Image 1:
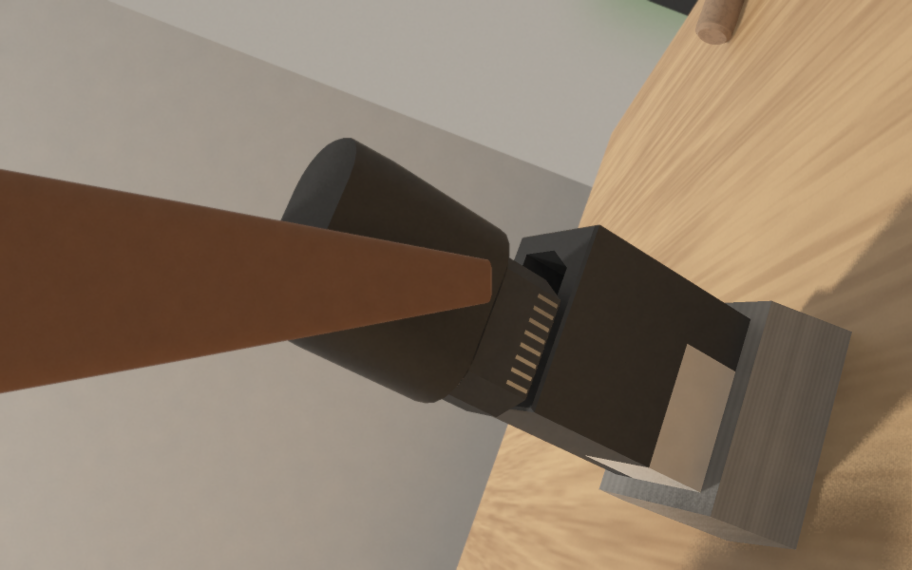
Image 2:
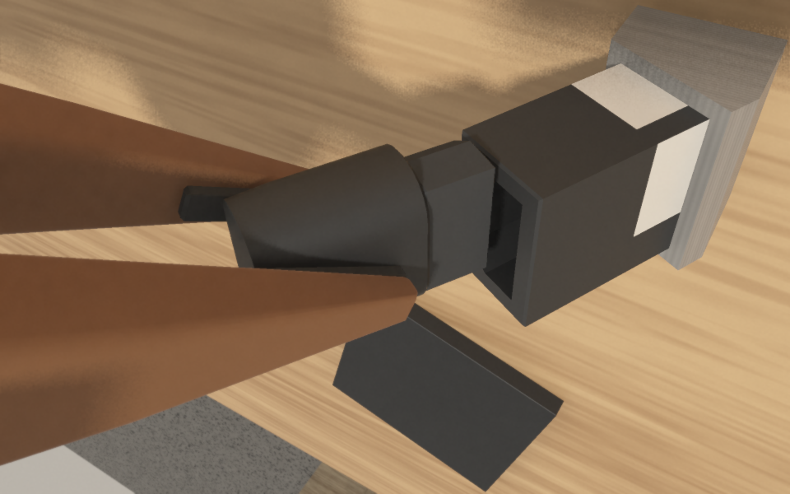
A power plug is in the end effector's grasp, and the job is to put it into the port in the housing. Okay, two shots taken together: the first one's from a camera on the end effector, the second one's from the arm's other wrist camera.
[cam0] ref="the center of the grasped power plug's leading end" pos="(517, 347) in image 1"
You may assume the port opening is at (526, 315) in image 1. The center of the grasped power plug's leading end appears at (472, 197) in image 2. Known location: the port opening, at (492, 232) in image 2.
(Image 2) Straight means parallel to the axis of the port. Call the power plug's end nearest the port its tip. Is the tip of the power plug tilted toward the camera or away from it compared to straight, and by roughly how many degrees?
Toward the camera, 3°
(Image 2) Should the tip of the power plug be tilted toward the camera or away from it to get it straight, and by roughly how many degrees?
Away from the camera, 3°
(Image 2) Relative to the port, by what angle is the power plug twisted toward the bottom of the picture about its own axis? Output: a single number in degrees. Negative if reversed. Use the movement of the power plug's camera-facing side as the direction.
1
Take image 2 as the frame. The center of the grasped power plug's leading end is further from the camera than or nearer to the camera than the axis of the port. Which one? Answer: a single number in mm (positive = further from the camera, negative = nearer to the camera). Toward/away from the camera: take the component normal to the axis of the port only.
-2
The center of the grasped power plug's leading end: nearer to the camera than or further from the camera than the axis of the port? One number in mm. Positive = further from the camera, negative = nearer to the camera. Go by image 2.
-2
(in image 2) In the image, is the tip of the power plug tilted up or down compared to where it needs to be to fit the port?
down
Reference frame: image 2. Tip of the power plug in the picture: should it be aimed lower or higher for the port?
higher
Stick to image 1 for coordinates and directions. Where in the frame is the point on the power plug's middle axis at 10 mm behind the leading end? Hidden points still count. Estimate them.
(461, 316)
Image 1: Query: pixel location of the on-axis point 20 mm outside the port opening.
(407, 251)
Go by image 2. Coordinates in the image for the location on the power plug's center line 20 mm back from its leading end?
(347, 242)
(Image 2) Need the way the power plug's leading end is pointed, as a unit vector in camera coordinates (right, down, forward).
[0.90, -0.33, 0.29]
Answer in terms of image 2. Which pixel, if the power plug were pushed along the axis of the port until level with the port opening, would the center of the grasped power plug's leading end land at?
(481, 193)
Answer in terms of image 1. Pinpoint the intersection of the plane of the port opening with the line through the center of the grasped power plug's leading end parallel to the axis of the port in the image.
(527, 352)
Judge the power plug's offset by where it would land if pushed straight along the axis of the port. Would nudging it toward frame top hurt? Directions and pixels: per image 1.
No
